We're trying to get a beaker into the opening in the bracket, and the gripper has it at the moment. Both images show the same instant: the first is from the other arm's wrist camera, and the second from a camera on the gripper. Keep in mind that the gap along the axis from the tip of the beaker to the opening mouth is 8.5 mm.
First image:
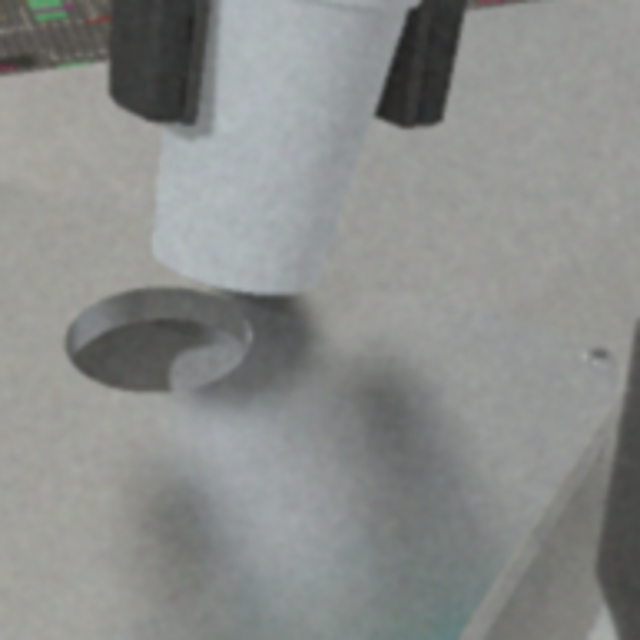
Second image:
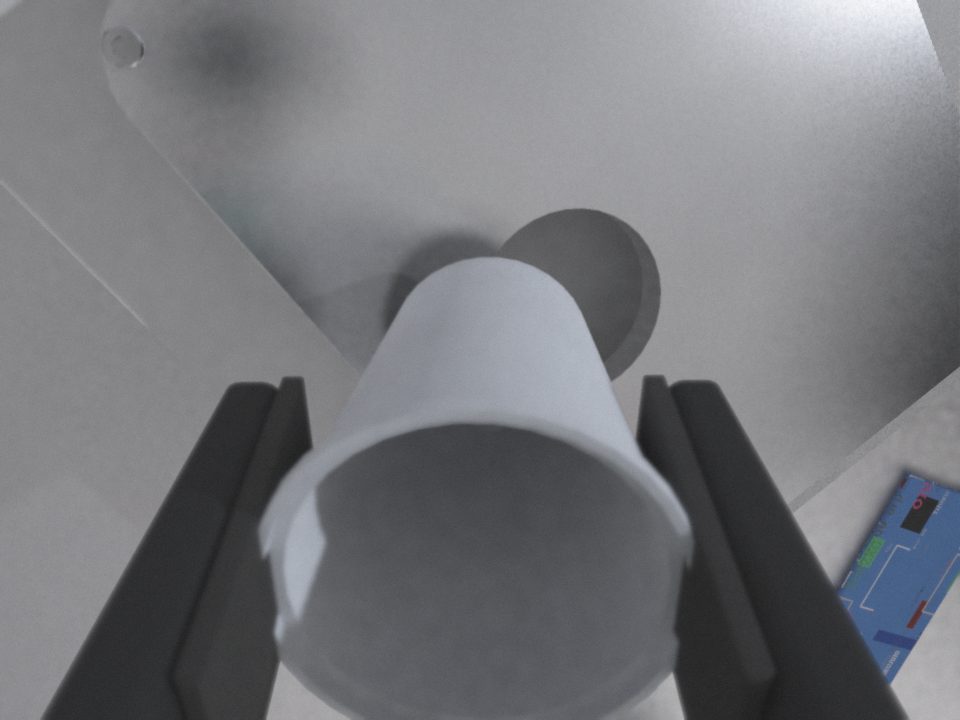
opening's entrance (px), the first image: (157, 337)
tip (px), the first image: (235, 262)
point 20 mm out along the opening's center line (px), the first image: (151, 234)
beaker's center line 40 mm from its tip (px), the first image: (283, 29)
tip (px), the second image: (490, 349)
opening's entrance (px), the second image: (571, 306)
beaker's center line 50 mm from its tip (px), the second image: (475, 597)
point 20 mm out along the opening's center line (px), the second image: (624, 346)
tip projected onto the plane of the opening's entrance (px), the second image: (475, 332)
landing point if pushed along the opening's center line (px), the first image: (236, 305)
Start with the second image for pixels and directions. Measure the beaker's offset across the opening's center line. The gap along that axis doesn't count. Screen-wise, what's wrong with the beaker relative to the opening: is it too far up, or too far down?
It's too far down on the screen.
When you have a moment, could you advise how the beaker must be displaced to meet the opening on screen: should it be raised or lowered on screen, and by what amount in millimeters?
Raised, 2.9 mm
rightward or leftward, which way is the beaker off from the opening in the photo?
leftward
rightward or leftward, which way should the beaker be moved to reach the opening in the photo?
rightward
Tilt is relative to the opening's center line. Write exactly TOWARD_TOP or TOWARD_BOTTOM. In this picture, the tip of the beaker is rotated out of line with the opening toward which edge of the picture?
TOWARD_TOP
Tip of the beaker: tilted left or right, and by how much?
Right by 17°
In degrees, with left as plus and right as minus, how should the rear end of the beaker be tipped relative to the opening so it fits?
-17°
